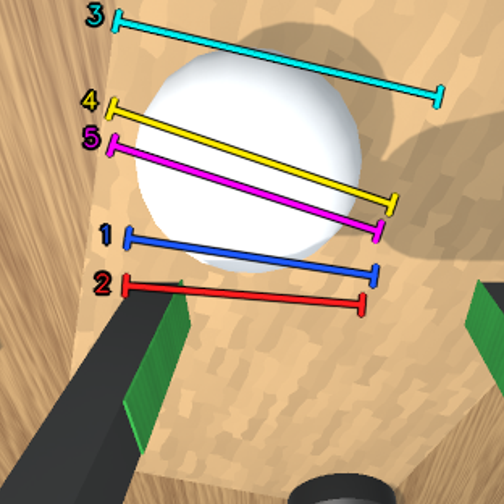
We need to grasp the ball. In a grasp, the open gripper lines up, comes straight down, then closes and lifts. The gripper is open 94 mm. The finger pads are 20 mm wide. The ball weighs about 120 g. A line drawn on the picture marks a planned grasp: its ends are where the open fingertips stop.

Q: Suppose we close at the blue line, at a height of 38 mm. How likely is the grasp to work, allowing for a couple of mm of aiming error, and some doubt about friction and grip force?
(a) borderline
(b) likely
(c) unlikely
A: c
